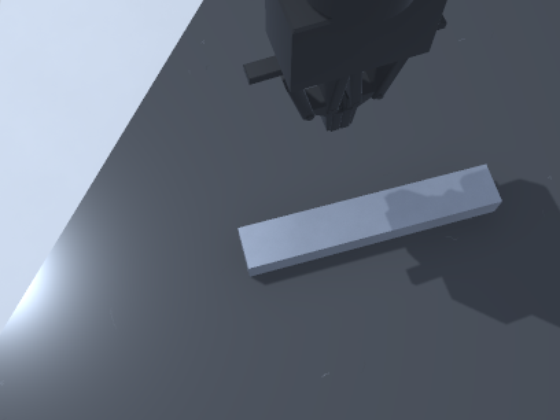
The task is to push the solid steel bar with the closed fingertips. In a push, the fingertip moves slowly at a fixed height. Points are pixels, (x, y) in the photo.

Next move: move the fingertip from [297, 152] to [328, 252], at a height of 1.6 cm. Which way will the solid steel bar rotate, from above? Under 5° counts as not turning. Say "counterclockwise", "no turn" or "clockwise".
counterclockwise
